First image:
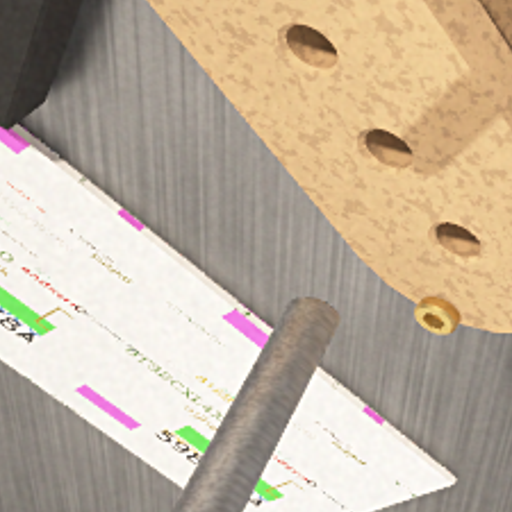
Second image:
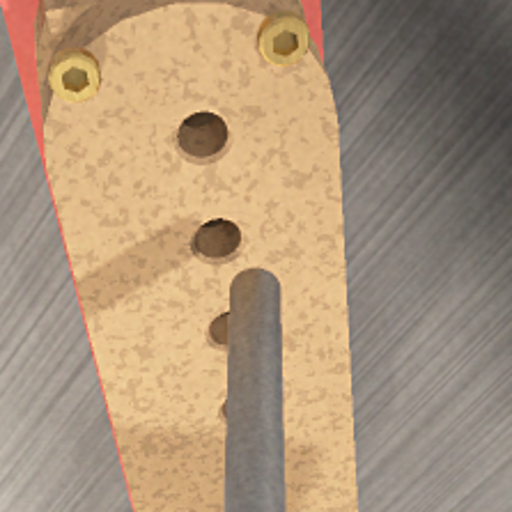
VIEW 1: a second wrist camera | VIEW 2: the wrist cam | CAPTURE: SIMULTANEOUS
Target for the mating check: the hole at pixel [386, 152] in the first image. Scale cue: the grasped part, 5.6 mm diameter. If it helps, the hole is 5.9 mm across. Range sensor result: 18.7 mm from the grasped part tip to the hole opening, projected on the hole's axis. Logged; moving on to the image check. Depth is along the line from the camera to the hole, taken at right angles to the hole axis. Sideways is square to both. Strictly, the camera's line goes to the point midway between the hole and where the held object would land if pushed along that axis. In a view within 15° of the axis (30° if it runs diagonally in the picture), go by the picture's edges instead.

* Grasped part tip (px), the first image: (315,310)
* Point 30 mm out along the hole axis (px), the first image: (219,335)
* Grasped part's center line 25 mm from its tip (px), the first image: (209,507)
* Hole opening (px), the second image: (218,241)
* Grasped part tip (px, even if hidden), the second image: (255,287)
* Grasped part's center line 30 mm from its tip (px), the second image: (254,468)
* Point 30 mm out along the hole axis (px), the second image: (256,411)
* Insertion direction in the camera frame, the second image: [-0.16, -0.76, 0.63]
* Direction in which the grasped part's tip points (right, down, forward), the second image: [0.00, -0.71, 0.70]
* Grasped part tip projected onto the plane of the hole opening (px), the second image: (230,187)
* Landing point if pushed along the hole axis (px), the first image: (407,202)
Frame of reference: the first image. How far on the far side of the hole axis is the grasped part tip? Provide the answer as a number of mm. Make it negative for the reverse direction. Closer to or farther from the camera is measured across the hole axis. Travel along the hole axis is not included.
5.5
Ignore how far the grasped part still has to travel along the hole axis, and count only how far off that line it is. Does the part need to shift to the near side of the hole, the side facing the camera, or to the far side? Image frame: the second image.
far
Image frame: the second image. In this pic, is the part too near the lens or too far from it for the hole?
Too near
